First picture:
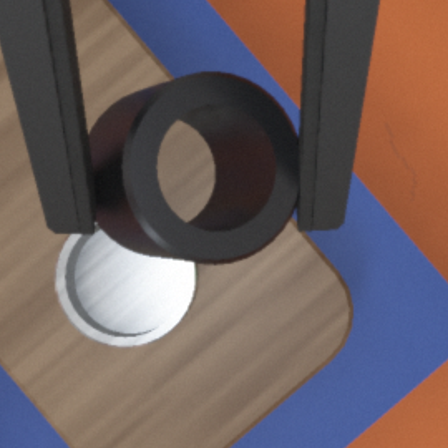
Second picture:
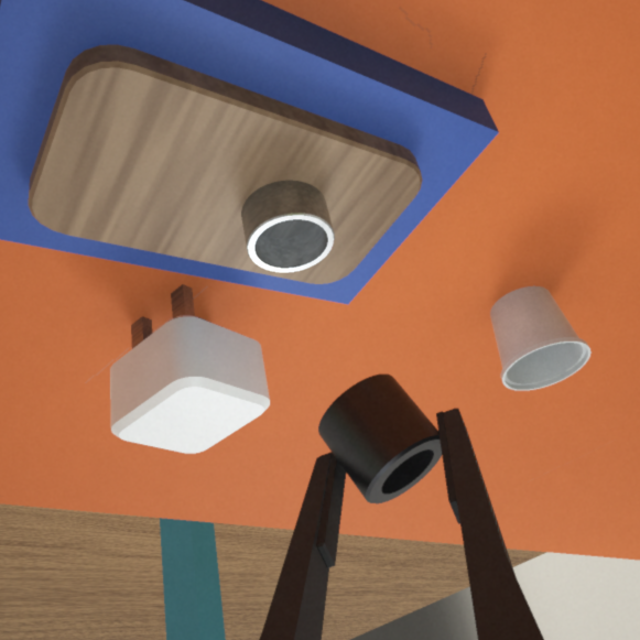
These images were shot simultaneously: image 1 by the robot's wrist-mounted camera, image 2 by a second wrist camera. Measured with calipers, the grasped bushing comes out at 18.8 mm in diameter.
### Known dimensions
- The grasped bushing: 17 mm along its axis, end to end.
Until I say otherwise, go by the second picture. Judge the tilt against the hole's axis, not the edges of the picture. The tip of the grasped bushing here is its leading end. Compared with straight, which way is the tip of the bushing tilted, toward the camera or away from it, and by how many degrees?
Away from the camera, 2°

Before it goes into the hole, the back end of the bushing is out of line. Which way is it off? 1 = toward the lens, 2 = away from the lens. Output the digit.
1

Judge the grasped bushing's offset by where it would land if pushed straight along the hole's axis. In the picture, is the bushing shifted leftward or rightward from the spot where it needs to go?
It's shifted rightward.

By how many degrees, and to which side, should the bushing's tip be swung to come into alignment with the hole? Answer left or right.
22 degrees, right

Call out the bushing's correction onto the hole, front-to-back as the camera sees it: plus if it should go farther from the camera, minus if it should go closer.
+13 mm

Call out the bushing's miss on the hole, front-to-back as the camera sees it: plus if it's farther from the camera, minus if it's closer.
-13 mm
